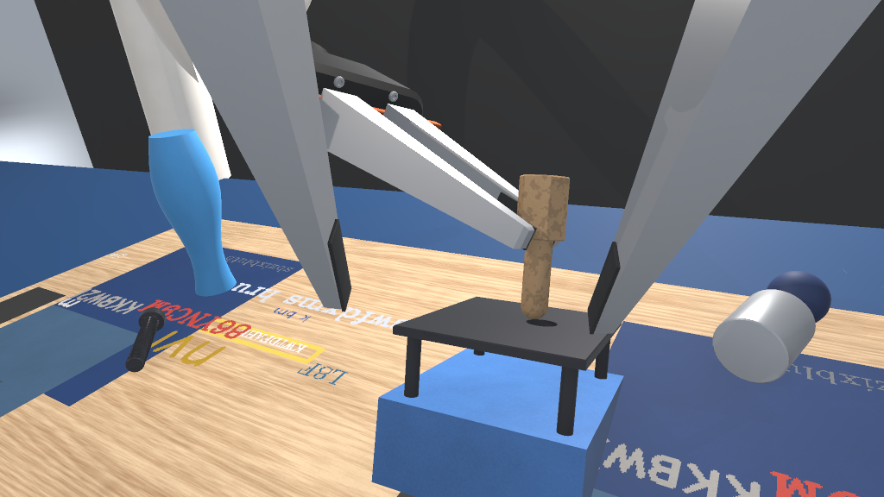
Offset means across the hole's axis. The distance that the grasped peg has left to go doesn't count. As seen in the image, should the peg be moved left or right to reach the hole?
Right
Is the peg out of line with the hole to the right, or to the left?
left
